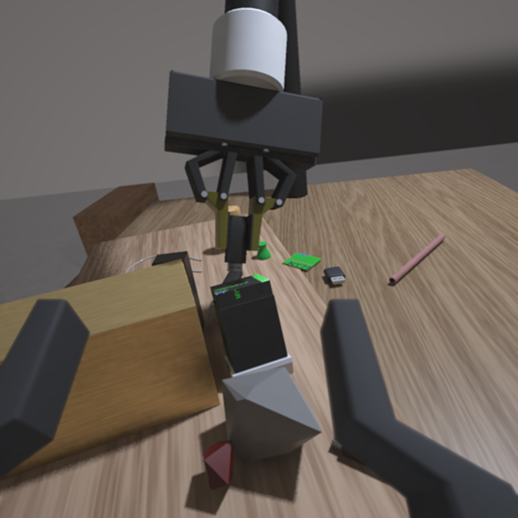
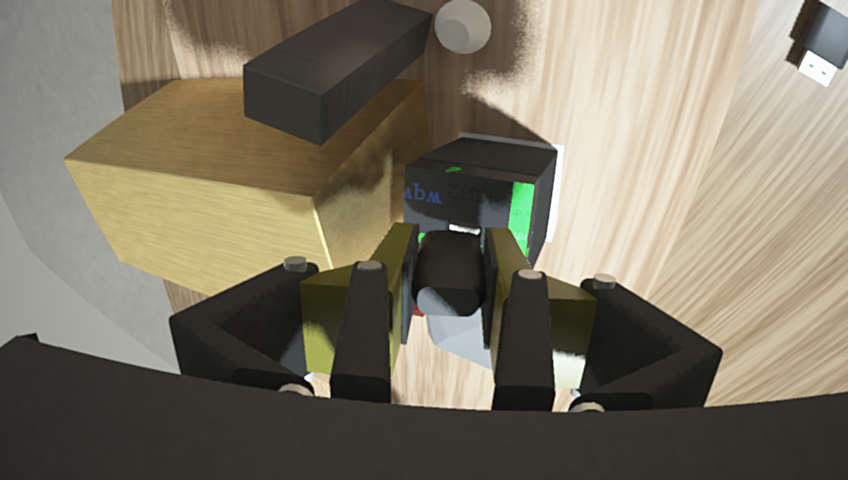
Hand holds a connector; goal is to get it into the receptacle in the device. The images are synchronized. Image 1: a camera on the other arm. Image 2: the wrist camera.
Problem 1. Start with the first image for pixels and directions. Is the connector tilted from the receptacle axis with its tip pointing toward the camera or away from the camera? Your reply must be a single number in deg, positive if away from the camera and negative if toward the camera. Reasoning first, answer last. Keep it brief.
If it were straight, the connector would be seen about 81° from end-on
It's seen about 88° from end-on
Its back end leans 88 - 81 = 7° away from the camera, so its tip points toward the camera
Final answer: -7

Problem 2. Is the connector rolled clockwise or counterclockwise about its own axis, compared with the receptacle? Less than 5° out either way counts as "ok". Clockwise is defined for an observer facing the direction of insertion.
ok

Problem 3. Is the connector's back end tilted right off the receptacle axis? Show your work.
Tip at (234, 271)
30 mm back along its center line: (236, 235)
If it were straight, that would be at (226, 236)
The difference has a component of 10.8 px right
At about 1.22 px/mm, that's 10.8 / 1.22 = 8.9 mm
Its back end leans asin(8.9 / 30) = 17° that way, so its tip points left
Final answer: Yes

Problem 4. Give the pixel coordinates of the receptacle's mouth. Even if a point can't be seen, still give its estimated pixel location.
(238, 283)

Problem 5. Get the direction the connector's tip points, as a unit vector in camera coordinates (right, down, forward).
[-0.06, 1.00, -0.02]

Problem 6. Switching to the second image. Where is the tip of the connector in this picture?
(451, 237)

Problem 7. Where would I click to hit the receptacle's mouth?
(463, 230)

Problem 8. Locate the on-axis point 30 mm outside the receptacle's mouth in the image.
(429, 265)

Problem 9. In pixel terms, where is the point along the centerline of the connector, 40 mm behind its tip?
(448, 291)

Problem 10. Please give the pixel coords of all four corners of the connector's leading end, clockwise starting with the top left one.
(432, 229), (471, 231), (470, 246), (432, 244)

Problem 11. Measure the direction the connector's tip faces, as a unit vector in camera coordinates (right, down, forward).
[0.07, -0.32, 0.94]

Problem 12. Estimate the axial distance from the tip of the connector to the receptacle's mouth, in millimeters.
10.1 mm

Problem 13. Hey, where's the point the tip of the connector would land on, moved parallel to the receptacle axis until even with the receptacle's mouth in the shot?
(461, 227)

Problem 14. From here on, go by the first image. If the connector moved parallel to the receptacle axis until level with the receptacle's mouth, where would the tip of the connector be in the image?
(237, 283)

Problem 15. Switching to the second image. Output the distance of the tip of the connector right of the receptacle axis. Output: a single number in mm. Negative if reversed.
-0.5

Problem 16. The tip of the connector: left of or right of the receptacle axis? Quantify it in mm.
Left, 0.5 mm
